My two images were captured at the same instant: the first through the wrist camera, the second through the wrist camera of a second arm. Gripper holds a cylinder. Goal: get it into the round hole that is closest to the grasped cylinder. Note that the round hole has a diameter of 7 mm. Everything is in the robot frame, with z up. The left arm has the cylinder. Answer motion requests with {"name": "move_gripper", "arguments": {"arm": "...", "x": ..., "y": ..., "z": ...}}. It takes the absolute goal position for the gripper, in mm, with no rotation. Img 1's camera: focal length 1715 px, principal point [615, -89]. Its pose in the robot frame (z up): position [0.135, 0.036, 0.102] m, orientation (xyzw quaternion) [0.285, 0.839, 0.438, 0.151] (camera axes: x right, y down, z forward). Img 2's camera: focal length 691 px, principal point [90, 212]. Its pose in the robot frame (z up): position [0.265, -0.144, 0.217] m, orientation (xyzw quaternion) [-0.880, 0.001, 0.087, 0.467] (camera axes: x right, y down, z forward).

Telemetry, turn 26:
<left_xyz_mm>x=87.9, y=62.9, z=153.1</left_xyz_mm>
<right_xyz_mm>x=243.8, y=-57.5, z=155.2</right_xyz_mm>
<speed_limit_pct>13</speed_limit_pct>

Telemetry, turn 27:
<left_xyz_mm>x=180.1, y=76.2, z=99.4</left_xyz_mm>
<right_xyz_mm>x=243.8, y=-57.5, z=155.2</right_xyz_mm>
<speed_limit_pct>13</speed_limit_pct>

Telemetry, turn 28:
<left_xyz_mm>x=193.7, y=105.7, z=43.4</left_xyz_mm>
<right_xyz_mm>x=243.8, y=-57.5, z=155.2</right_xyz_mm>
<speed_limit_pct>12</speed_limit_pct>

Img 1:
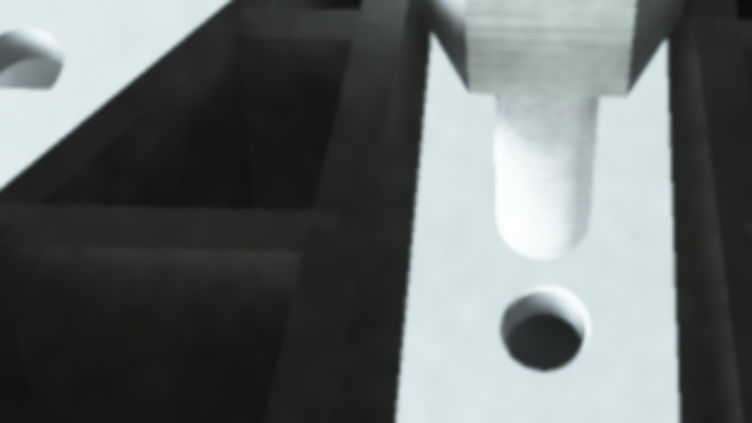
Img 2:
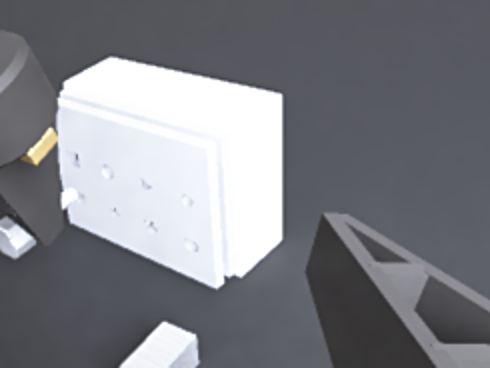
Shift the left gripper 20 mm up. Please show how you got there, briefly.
Now at x=193.7, y=105.7, z=43.4
Move by x=0.0, y=0.0, z=20.0
x: 193.7 + 0.0 = 193.7
y: 105.7 + 0.0 = 105.7
z: 43.4 + 20.0 = 63.4
=> {"name": "move_gripper", "arguments": {"arm": "left", "x": 193.7, "y": 105.7, "z": 63.4}}
